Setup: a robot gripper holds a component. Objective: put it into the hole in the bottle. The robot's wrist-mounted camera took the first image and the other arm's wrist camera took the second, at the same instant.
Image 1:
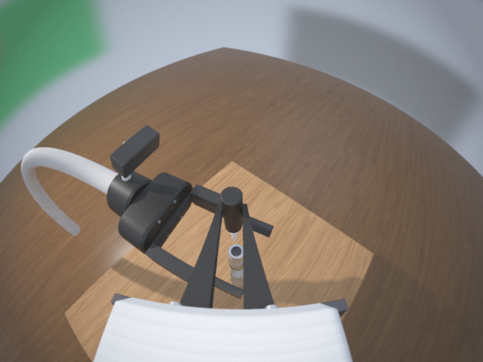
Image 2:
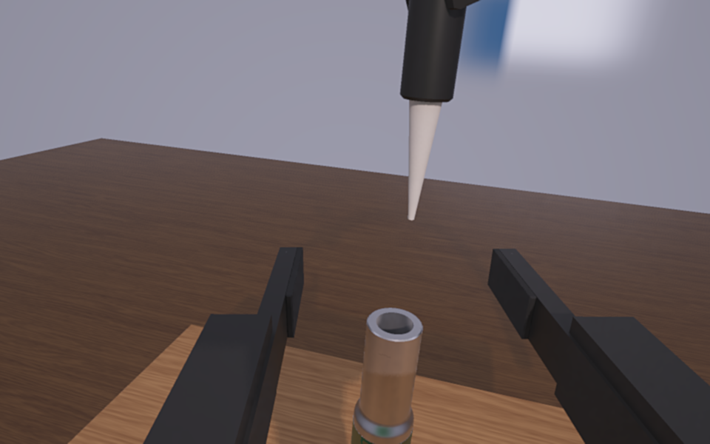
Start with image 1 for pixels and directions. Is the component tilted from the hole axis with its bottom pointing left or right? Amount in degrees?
0 deg
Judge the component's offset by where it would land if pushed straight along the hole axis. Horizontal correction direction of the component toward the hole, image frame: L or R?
R
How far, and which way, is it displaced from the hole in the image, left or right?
1.0 mm left
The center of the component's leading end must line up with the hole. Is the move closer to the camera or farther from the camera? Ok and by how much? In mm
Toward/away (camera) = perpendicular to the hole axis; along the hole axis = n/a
farther, 0.7 mm
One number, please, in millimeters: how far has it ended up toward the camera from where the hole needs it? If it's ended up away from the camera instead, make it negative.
+0.7 mm
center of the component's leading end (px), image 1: (234, 240)
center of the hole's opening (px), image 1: (236, 251)
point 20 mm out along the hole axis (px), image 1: (236, 246)
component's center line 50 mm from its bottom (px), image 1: (233, 218)
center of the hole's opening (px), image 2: (394, 323)
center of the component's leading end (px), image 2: (411, 218)
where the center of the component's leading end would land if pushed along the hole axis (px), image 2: (397, 323)
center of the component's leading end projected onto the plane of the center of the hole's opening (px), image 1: (235, 251)
